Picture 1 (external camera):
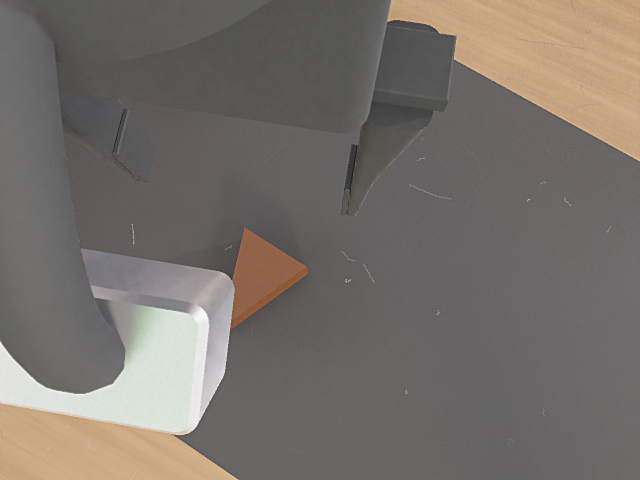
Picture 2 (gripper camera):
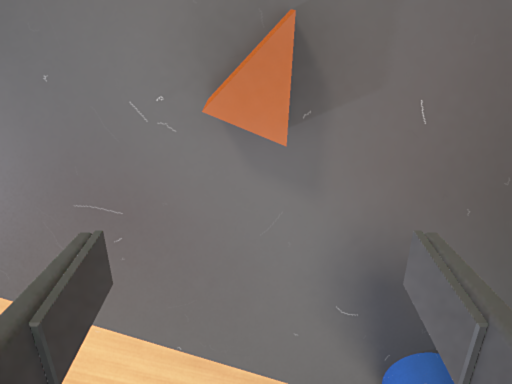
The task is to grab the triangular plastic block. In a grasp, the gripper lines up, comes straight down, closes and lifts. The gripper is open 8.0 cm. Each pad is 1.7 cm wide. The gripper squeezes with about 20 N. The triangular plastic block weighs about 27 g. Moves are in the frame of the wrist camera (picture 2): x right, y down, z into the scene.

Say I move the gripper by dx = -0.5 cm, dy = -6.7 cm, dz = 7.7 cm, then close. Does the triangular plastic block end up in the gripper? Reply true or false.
true
